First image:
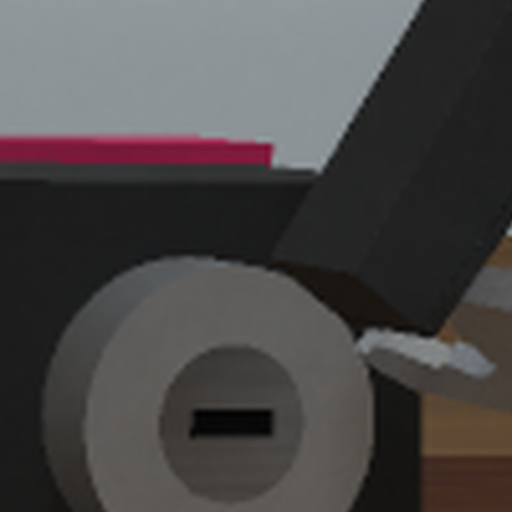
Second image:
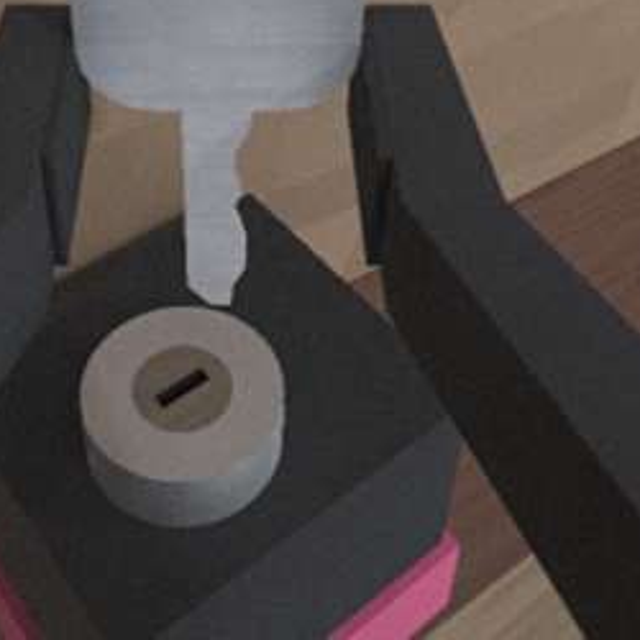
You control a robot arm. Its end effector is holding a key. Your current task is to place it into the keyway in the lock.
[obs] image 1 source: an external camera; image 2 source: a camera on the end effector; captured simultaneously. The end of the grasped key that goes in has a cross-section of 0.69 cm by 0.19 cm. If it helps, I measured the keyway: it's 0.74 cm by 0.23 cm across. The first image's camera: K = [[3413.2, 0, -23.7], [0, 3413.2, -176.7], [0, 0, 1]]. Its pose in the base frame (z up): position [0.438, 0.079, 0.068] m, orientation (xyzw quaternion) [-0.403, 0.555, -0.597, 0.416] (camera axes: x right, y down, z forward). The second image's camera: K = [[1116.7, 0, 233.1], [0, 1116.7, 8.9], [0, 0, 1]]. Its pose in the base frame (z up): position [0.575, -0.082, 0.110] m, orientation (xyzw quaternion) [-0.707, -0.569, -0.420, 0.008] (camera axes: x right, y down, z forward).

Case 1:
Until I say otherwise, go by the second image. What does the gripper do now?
Turn the key 37.1 degrees counterclockwise, as seen from its tail end. Move the key 5 mm left and 7 mm away from the camera. Then push it straight in.
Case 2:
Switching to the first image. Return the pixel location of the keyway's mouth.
(231, 423)
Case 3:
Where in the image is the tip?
(370, 348)
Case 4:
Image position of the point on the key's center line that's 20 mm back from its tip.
(495, 375)
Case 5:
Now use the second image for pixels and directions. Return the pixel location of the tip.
(220, 297)
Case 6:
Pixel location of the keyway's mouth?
(182, 387)
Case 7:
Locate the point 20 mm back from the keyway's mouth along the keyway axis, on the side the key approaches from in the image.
(177, 283)
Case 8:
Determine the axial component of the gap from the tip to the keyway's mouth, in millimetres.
26 mm
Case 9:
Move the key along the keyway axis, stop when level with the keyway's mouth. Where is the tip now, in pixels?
(222, 435)
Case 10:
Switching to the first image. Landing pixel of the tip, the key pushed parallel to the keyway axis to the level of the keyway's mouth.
(233, 319)
